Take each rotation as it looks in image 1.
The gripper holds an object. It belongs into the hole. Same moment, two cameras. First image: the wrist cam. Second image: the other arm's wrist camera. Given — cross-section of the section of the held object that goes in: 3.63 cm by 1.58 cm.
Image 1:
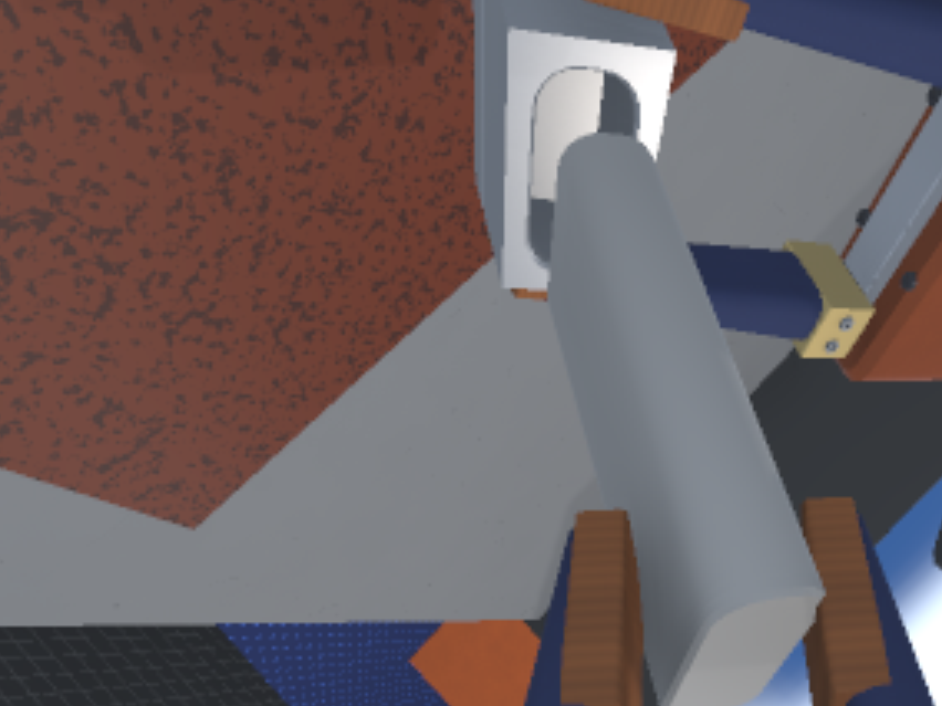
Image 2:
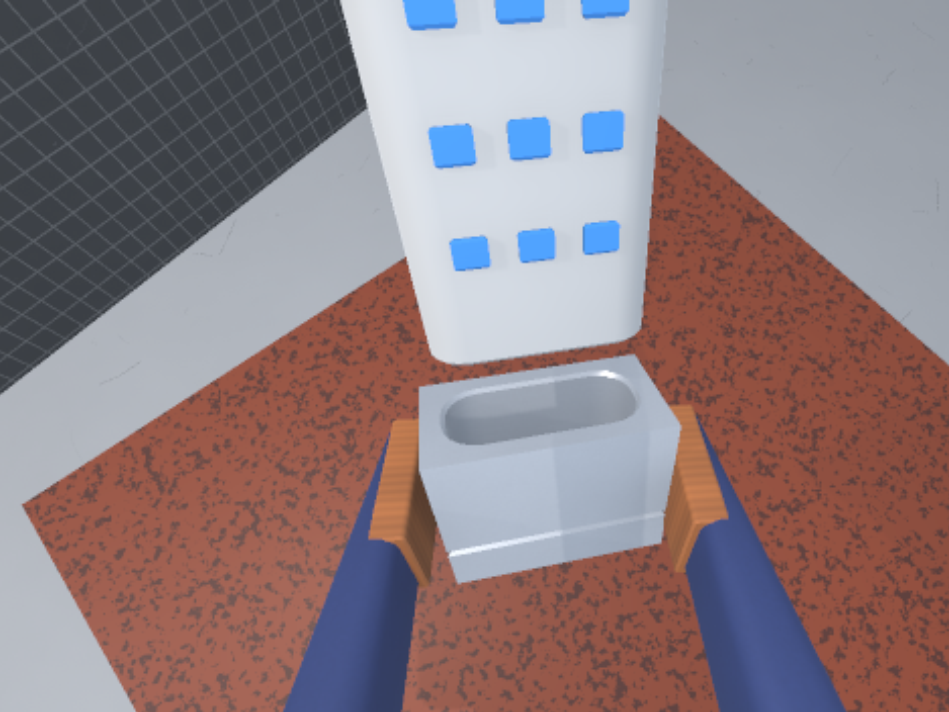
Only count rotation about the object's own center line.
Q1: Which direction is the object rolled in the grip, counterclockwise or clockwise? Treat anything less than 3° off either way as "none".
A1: clockwise

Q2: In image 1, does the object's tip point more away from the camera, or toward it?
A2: away

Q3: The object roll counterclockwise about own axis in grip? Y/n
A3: no
